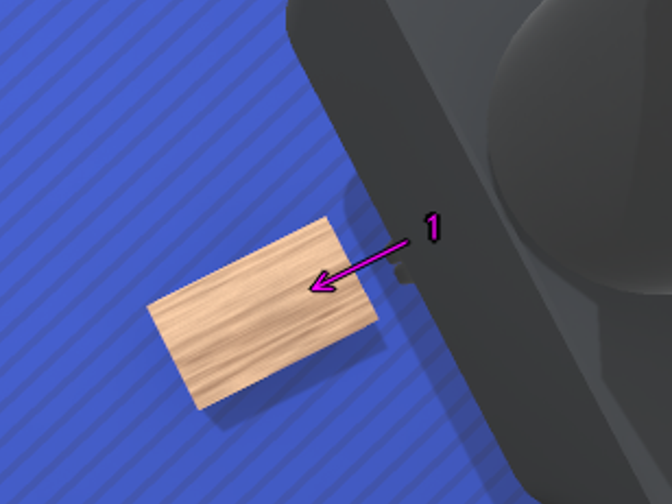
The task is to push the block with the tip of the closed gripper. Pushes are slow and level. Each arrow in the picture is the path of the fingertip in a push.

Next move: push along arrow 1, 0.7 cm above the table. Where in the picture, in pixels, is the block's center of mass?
(258, 316)

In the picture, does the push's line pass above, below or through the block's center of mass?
Through it

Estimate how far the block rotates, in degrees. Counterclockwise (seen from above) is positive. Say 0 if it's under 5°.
0
